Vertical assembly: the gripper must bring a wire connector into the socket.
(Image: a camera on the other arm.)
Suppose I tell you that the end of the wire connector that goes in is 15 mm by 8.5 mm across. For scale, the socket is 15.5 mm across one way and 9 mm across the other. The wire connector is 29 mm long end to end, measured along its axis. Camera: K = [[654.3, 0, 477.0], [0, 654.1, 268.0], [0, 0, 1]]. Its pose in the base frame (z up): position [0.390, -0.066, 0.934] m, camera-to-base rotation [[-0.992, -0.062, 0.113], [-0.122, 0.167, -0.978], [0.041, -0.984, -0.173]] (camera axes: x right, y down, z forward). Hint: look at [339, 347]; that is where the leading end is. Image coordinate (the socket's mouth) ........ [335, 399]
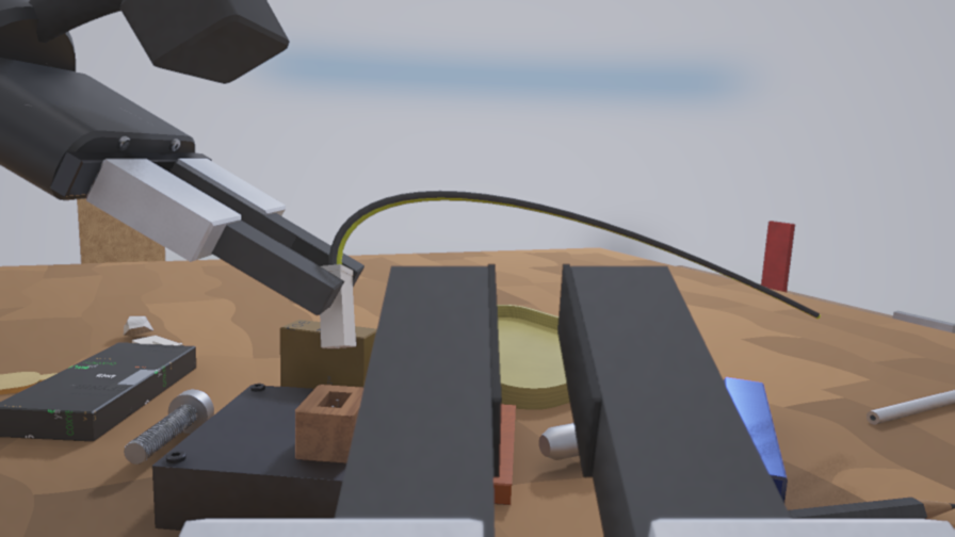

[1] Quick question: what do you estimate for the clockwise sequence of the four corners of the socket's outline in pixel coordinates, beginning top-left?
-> [329, 391], [352, 392], [341, 408], [316, 406]

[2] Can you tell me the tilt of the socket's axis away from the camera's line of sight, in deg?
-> 69

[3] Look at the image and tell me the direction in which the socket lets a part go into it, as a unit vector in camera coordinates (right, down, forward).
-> [-0.04, 0.98, 0.17]

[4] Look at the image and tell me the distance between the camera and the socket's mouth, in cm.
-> 25.3 cm

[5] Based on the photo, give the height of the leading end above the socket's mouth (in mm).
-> 19.2

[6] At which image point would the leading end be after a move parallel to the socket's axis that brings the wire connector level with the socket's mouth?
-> [339, 396]

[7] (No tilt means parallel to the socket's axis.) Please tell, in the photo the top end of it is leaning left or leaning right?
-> left

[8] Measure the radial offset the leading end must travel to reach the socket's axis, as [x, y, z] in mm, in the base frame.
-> [0.5, 3.0, 0.0]

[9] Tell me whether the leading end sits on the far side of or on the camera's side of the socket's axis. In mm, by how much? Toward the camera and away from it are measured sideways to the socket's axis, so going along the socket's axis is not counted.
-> 2.7 mm to the far side

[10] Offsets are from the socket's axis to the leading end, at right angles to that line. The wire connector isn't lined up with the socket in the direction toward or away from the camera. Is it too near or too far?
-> Too far

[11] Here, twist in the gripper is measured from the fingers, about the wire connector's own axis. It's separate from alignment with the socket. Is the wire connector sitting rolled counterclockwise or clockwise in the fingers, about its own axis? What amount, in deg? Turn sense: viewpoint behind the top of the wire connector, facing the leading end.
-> 0°

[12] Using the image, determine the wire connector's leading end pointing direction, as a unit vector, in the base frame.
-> [-0.16, 0.30, -0.94]

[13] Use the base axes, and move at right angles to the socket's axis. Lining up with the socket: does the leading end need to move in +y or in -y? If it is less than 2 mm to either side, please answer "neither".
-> +y

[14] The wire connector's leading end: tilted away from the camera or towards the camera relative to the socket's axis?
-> towards

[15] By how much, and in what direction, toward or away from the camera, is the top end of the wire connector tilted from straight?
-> 20° away from the camera
